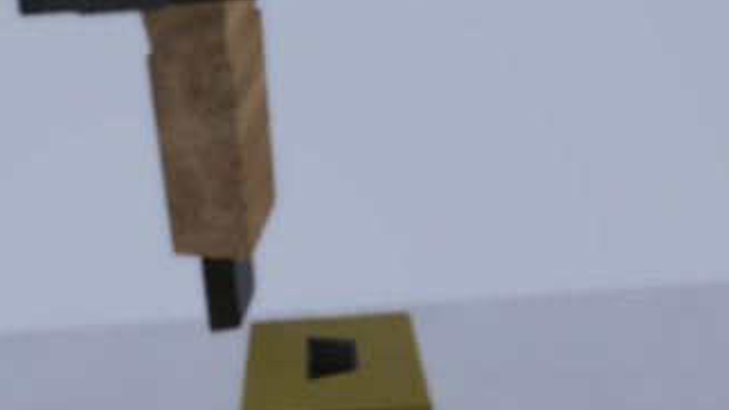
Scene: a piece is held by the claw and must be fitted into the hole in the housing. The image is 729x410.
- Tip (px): [234, 310]
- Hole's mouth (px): [331, 356]
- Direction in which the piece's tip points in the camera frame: [0.12, 0.80, 0.59]
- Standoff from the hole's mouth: 1.0 mm
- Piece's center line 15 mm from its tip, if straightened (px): [220, 143]
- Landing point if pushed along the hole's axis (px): [235, 321]
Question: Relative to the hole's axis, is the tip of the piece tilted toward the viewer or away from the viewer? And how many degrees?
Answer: 16 degrees away
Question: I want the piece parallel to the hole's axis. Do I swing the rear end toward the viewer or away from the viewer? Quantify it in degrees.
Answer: 16 degrees away
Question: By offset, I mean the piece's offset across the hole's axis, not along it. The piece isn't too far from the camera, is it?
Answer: Yes, it is.
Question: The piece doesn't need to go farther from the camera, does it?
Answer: No, it doesn't.
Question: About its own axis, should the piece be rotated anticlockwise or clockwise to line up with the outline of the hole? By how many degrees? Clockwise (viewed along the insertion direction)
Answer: 12 degrees anticlockwise
